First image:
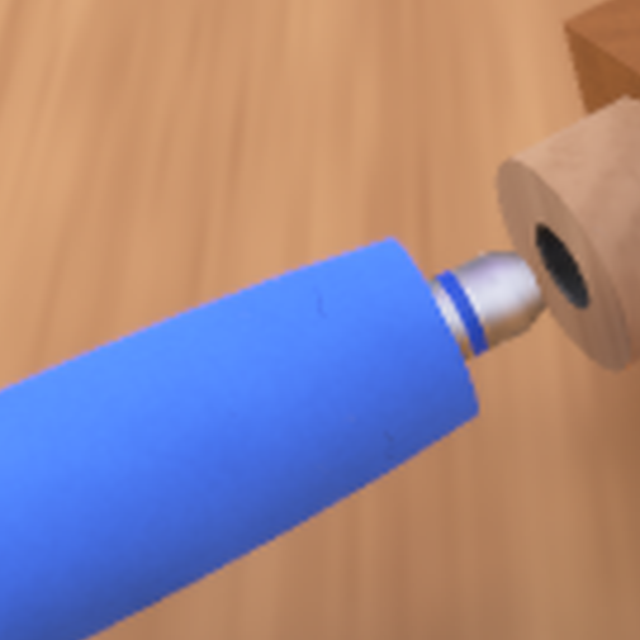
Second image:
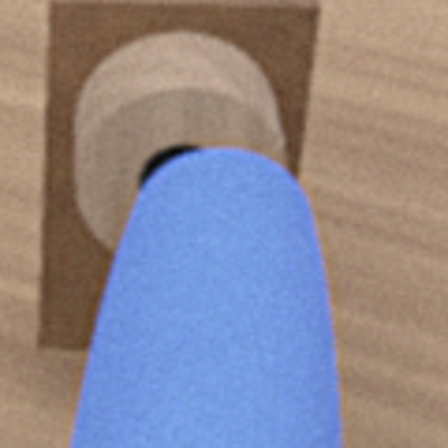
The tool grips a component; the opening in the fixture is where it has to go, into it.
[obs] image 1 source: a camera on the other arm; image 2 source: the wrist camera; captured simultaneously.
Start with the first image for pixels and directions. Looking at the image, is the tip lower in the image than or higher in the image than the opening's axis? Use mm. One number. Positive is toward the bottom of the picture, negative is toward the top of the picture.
-0.3
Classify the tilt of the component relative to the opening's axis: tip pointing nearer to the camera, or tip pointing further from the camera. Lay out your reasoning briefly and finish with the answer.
If it were straight, the component would be seen about 74° from end-on
It's seen about 79° from end-on
Its tail end leans 79 - 74 = 5° further from the camera, so its tip points nearer to the camera
Final answer: Nearer
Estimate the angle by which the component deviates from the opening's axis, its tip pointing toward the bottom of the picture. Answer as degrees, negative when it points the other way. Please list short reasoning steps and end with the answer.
Tip at (528, 281)
30 mm back along its center line: (151, 462)
If it were straight, that would be at (165, 486)
The difference has a component of 27.4 px toward the top of the picture
At about 14.38 px/mm, that's 27.4 / 14.38 = 1.9 mm
Its tail end leans asin(1.9 / 30) = 4° that way, so its tip points toward the bottom of the picture
Final answer: 4
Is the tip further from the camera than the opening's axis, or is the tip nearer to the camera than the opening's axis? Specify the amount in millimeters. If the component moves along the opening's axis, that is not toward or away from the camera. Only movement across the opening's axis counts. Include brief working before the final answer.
The first image: tip at (528, 281), opening at (561, 267)
The second image: tip at (225, 177), opening at (181, 181)
Let g be the gap along the axis, d the offset away from the first image's camera, and s the offset downward in the first image
s ≈ -0.3 mm
In the first image it looks 2.7 mm out along the axis: 0.95 g + 0.3 d = 2.7
In the second image it looks 3.7 mm across the axis (right is positive): -0.87 d + 0.5 s = 3.7
Solving: g = 4.2 mm, d = -4.4 mm
Final answer: 4.4 mm nearer
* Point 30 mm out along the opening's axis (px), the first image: (215, 462)
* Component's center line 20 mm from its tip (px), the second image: (216, 311)
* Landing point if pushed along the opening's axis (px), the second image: (222, 152)
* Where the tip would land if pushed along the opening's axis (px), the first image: (575, 255)
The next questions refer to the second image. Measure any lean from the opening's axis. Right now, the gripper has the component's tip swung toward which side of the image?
Right
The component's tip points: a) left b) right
b
